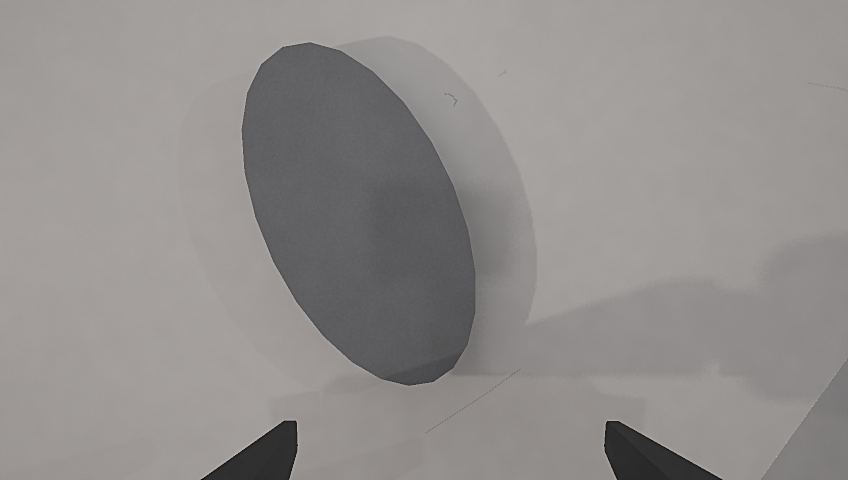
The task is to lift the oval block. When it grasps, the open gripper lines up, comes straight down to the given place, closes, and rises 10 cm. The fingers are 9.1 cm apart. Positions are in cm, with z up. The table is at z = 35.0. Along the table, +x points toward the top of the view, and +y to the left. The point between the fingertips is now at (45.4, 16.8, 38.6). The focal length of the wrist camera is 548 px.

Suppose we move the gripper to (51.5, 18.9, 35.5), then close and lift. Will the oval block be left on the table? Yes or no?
No

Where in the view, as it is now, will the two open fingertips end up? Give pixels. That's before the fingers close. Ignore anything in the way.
(247, 216) and (523, 217)
